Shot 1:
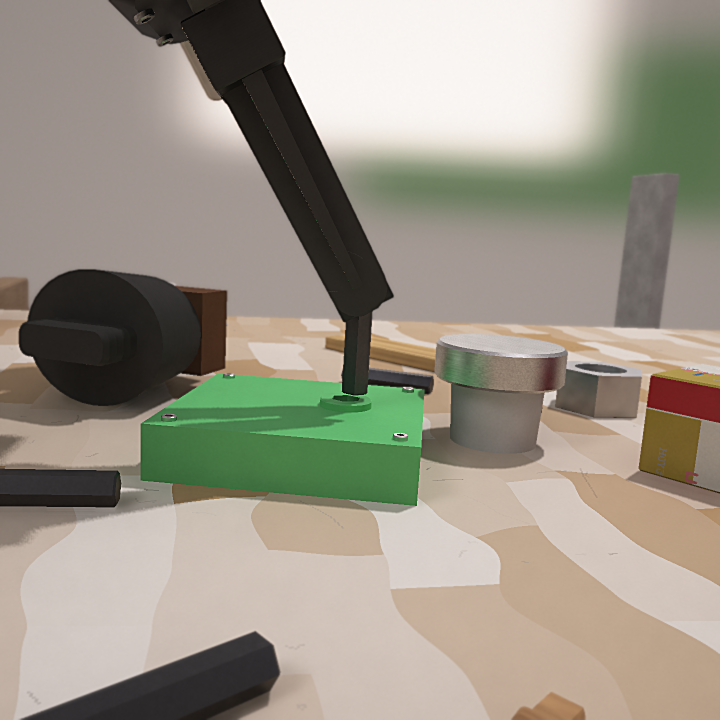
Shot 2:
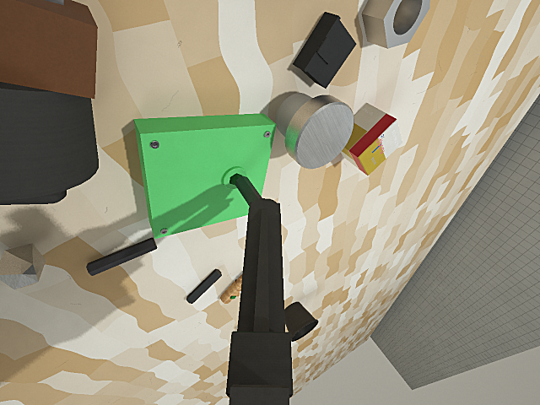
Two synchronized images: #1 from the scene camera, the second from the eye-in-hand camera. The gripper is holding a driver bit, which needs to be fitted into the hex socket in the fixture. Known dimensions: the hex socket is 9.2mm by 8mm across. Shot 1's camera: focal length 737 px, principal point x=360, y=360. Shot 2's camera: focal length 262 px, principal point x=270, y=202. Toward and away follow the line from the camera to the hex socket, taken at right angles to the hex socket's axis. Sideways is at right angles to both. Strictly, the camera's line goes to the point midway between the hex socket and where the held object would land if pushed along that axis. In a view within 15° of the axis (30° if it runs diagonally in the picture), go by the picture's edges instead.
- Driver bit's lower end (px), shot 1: x=354, y=392
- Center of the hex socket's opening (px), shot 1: x=345, y=398
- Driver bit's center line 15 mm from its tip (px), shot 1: x=357, y=343
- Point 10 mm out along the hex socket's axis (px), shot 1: x=347, y=365
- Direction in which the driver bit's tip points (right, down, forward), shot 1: [-0.06, 0.97, 0.25]
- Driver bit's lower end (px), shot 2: x=241, y=180
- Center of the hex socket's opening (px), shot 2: x=235, y=179
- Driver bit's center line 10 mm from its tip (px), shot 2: x=248, y=191
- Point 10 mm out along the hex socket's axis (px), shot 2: x=242, y=189
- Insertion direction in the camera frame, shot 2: [-0.50, -0.62, 0.60]
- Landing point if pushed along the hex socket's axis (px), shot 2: x=239, y=178
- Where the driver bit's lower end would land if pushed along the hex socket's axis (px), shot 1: x=354, y=399
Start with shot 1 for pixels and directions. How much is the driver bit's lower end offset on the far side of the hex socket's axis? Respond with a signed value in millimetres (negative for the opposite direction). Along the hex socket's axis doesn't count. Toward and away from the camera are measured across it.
-0.3
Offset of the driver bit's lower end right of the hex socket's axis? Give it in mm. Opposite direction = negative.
2.5
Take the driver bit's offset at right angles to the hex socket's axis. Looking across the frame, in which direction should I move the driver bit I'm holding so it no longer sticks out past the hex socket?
To the left.
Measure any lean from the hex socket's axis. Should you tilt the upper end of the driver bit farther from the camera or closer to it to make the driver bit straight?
farther
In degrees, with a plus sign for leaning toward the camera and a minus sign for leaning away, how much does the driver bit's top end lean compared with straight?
+4°
